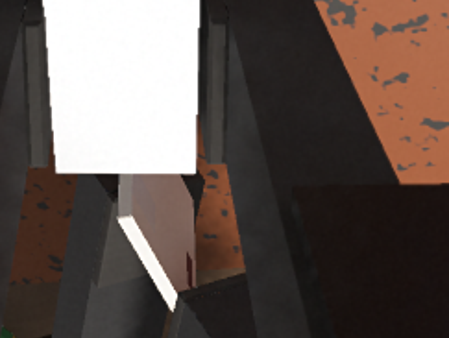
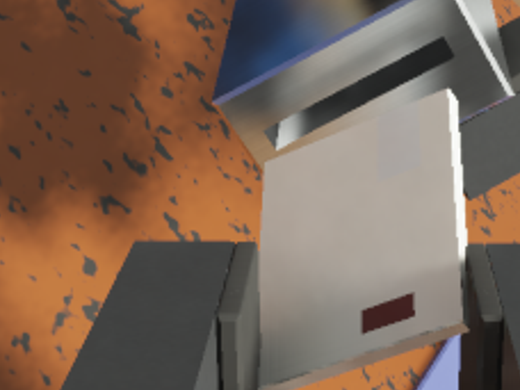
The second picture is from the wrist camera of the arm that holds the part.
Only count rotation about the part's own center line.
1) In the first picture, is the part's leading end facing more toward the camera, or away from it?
Toward

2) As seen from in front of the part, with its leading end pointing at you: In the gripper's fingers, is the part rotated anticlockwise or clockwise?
Clockwise

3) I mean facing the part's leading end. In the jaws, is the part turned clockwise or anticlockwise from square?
Clockwise
